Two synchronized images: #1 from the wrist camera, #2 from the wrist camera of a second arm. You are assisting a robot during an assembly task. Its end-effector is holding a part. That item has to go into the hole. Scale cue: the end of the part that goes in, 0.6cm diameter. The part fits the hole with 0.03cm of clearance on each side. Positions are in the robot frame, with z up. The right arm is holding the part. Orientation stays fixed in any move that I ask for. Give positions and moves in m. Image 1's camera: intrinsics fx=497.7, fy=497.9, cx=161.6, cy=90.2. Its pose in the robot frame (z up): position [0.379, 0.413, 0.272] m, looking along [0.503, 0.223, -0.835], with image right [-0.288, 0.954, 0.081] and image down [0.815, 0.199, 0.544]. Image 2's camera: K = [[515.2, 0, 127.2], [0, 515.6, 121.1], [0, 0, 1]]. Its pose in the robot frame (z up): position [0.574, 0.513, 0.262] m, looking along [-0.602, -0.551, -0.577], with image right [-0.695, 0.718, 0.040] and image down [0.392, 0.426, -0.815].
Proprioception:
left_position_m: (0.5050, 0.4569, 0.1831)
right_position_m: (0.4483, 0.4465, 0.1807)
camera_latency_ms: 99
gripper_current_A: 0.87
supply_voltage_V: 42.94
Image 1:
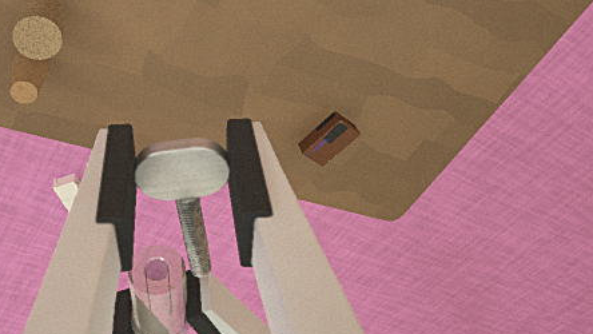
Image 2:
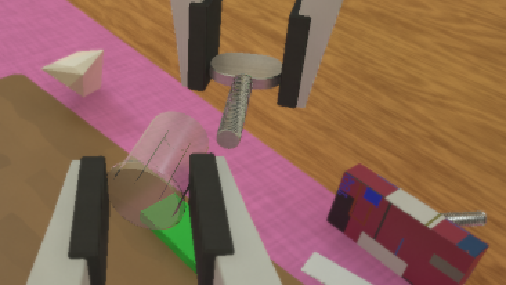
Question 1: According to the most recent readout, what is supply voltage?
42.94 V
